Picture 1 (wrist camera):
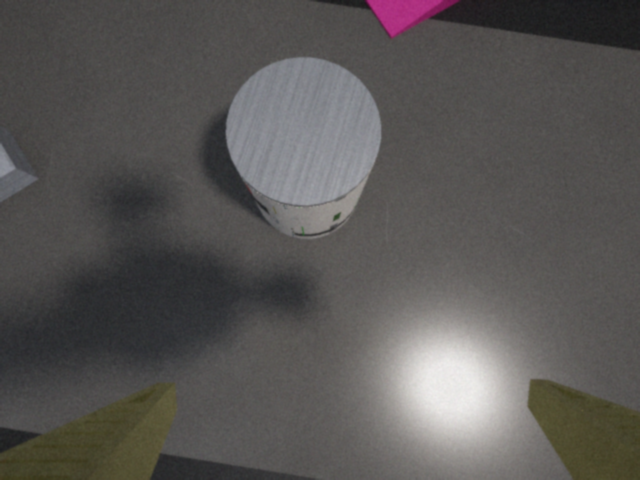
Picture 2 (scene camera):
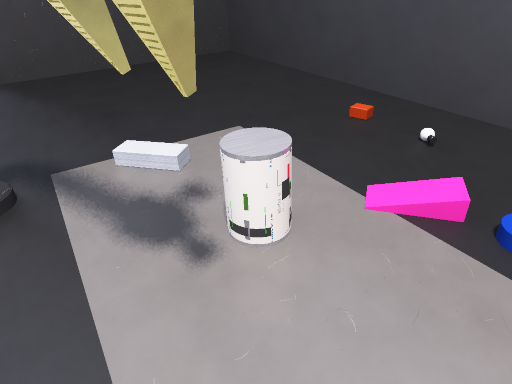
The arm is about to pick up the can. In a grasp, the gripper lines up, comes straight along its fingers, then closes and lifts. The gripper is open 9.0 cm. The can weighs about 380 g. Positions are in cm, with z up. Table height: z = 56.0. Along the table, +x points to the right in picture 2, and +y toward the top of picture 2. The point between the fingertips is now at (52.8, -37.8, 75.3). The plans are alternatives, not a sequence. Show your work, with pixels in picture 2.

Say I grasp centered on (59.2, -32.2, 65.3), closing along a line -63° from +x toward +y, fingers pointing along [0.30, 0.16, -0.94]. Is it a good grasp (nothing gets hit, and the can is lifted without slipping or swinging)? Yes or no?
Open fingertips: (232, 150) and (274, 186)
Their height above the table: 9.3 cm
Way in: a finger hits the can at (222, 137).
Answer: No

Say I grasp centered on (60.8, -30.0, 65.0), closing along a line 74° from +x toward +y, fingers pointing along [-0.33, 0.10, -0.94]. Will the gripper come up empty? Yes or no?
Open fingertips: (254, 179) and (277, 141)
Their height above the table: 9.0 cm
Way in: clear.
The fingers overlap it by 2.2 cm from their tips.
Width at the pads: 7.1 cm
Once gripped, the pads press on it about 15° from head-on.
Weight: about 380 g
Center of mass: (257, 187)
The pads can hold that.
Answer: No

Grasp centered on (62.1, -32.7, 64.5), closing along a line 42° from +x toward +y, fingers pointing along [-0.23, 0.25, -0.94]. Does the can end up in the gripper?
Open fingertips: (247, 192) and (311, 160)
Their height above the table: 8.5 cm
Way in: clear.
The fingers overlap it by 0.6 cm from their tips.
They meet a corner or a slope.
That's too steep for friction to hold.
Answer: No

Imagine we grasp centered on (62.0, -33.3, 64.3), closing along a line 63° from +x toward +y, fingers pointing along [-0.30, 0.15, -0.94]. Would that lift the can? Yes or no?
Open fingertips: (259, 203) and (297, 161)
Their height above the table: 8.3 cm
Way in: clear.
The fingers overlap it by 1.1 cm from their tips.
They only catch its edge, so the first finger pushes it aside.
Answer: No

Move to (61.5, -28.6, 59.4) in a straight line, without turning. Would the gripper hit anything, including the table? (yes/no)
Path of the gripper's tip: (154, 81) to (274, 197)
Height above the table: 19.3 cm to 3.4 cm
After 18.0 cm, the body of the gripper hits the can at (220, 140).
Answer: yes

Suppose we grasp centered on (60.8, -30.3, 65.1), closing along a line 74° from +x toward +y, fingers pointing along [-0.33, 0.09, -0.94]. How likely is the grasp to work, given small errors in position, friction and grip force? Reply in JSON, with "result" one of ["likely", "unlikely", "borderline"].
Open fingertips: (255, 180) and (277, 142)
Their height above the table: 9.1 cm
Way in: clear.
The fingers overlap it by 2.2 cm from their tips.
Width at the pads: 7.0 cm
Once gripped, the pads press on it about 15° from head-on.
Weight: about 380 g
Center of mass: (257, 187)
The pads can hold that.
Answer: {"result": "likely"}

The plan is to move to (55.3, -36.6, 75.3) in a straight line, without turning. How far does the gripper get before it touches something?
Path of the gripper's tip: (154, 81) to (192, 76)
Height above the table: 19.3 cm to 19.3 cm
Nothing is in the way.
Answer: All the way

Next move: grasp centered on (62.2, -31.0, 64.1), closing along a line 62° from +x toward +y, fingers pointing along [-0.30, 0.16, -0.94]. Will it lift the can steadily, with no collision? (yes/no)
Open fingertips: (261, 191) and (297, 153)
Their height above the table: 8.1 cm
Way in: clear.
The fingers overlap it by 3.0 cm from their tips.
They meet a corner or a slope.
That's too steep for friction to hold.
Answer: no
